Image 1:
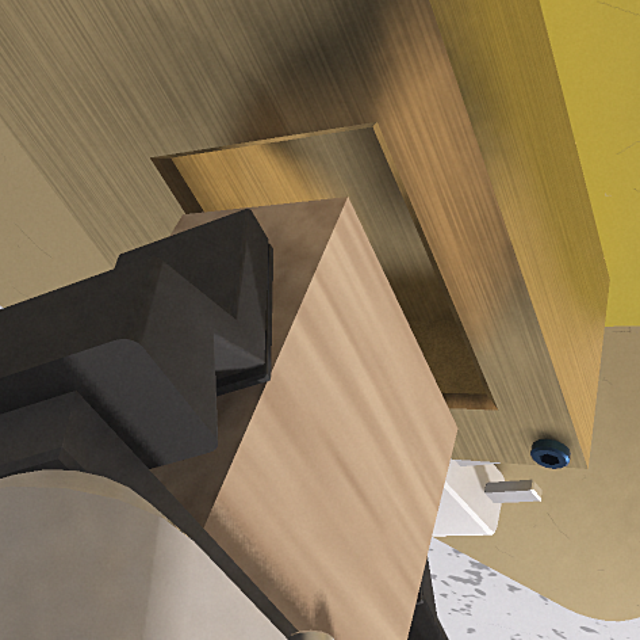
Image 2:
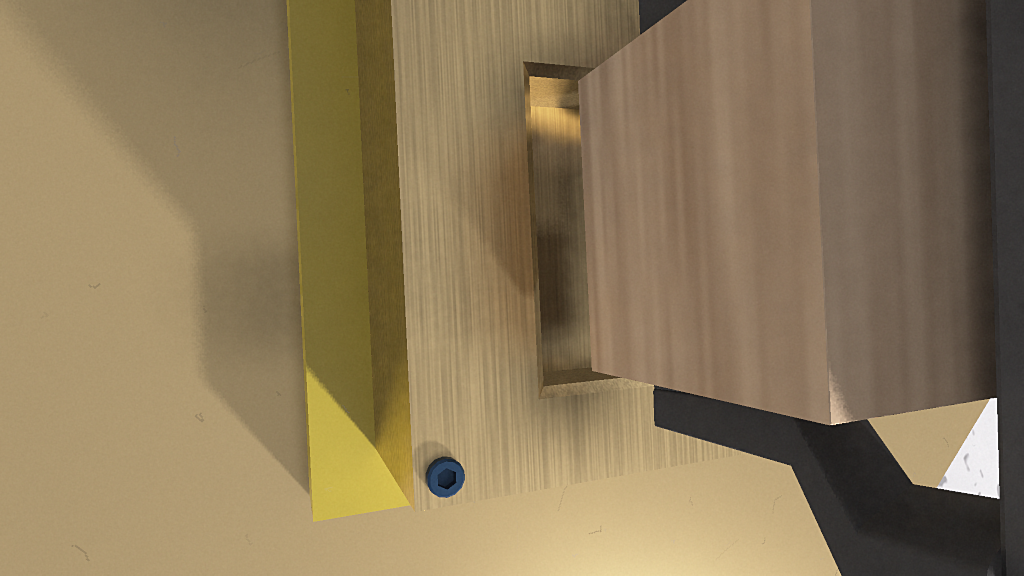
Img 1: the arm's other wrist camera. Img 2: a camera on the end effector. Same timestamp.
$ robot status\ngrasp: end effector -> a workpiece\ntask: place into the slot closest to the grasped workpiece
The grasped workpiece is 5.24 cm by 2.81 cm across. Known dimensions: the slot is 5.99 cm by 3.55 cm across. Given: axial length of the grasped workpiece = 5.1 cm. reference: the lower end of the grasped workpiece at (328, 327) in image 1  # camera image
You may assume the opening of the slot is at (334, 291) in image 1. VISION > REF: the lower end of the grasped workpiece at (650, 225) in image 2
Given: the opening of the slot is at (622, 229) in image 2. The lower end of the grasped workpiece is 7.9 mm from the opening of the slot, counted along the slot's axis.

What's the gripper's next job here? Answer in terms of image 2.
It's lined up and straight, so guide it straight in.
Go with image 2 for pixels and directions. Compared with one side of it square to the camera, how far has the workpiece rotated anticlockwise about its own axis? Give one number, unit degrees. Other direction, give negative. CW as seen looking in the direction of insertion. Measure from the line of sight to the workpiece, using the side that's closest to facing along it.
-9
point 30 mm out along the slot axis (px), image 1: (273, 443)
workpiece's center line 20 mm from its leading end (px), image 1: (287, 431)
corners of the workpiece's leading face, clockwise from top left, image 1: (183, 214), (348, 196), (458, 427), (314, 420)
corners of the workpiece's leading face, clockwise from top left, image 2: (577, 81), (705, 92), (718, 357), (591, 370)
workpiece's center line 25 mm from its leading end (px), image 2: (745, 206)
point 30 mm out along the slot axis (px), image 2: (724, 208)
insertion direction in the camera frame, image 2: [-0.35, 0.02, 0.94]
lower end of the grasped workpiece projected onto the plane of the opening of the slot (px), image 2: (628, 229)
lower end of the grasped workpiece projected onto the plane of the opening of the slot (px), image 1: (342, 291)
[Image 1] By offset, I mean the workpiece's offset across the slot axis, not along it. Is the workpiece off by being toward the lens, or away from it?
Toward the lens, 0.8 mm.
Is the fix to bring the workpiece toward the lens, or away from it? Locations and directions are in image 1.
Away from the lens, 0.8 mm.
